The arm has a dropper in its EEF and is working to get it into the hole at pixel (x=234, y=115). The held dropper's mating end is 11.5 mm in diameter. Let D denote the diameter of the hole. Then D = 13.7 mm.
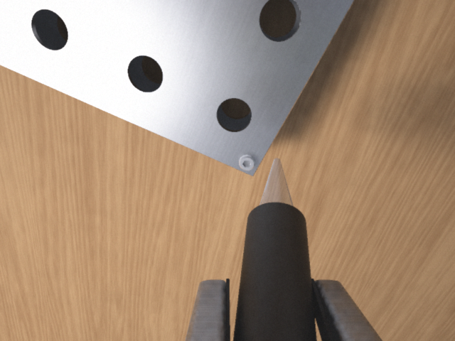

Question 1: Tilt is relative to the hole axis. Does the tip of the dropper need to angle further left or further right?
Further left

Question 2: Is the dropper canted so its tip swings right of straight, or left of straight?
Right

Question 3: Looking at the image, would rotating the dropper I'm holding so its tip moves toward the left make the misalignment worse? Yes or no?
No

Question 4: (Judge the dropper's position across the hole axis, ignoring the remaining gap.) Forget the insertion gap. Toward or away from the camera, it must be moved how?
Toward the camera

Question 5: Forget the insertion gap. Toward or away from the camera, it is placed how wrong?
Too far away from the camera

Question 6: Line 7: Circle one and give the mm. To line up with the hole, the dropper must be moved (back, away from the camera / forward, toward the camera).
Forward, toward the camera, 10.8 mm

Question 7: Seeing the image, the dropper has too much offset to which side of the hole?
The right

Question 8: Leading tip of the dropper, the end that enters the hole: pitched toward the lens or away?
Toward the lens

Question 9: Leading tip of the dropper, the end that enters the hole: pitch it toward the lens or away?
Away

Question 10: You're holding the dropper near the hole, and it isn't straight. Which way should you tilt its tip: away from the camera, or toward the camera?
away
